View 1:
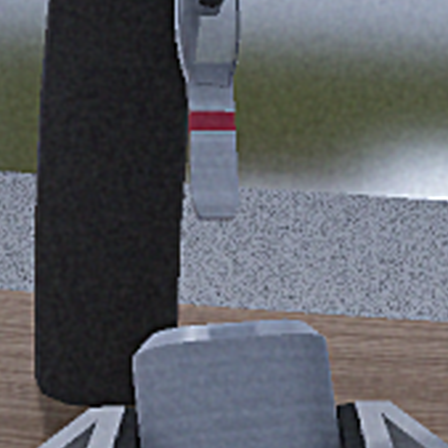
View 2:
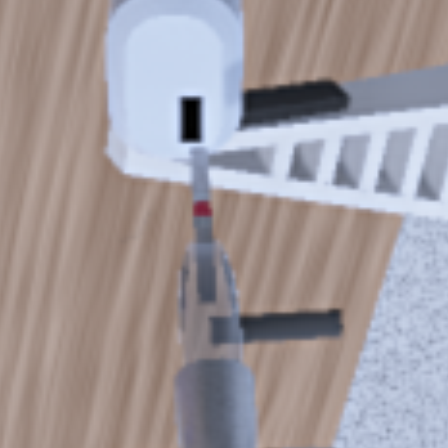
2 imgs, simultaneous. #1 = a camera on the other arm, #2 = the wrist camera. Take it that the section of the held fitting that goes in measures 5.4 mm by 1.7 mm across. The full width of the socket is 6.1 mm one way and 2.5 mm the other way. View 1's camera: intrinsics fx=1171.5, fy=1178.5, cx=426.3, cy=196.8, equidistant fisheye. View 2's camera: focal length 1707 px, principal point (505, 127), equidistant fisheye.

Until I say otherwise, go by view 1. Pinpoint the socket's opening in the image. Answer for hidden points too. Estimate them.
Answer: (194, 332)
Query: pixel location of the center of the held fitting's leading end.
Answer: (216, 218)
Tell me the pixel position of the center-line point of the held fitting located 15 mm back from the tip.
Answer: (210, 97)
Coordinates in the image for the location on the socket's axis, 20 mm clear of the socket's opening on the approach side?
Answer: (177, 166)
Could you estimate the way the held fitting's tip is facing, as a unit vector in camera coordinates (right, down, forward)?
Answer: [0.10, 0.96, -0.27]
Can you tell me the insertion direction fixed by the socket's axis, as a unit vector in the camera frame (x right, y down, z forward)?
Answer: [0.15, 0.94, -0.29]
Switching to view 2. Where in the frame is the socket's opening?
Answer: (191, 119)
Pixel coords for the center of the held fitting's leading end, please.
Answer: (199, 162)
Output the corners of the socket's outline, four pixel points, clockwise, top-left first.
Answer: (179, 95), (202, 96), (202, 142), (180, 142)
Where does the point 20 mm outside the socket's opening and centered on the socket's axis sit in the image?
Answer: (189, 235)
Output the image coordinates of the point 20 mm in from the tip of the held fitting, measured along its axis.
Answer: (206, 285)
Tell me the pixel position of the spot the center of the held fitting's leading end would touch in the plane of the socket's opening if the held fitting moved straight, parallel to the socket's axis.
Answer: (199, 89)
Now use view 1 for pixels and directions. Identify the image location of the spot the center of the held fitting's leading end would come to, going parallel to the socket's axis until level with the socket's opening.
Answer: (228, 327)
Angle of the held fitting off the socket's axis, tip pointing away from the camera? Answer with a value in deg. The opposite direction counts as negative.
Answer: +2
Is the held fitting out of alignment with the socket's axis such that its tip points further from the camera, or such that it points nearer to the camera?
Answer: further
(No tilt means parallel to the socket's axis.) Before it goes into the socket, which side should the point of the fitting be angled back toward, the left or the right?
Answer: It should be angled back toward the right.
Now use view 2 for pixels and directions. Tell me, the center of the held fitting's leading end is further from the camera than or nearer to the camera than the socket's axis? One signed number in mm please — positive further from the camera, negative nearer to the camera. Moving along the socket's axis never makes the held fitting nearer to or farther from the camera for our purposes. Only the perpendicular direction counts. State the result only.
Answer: -3.9
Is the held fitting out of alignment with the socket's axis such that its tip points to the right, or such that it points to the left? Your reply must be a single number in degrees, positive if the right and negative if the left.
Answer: -2
